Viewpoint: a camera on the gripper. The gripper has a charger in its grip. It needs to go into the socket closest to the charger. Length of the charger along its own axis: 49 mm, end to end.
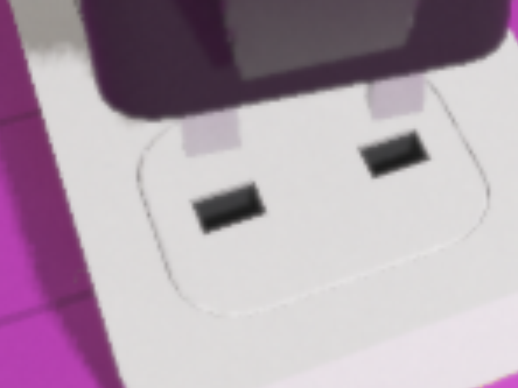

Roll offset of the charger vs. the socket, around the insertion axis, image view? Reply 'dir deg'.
cw 6
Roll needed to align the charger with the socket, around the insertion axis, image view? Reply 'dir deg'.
ccw 6
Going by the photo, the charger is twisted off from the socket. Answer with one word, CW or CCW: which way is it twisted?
CW
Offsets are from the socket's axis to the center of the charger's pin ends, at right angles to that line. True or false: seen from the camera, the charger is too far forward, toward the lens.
True
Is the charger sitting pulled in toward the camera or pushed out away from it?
Pulled in toward the camera, 2.4 mm.
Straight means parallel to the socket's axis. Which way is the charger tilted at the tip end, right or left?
Left
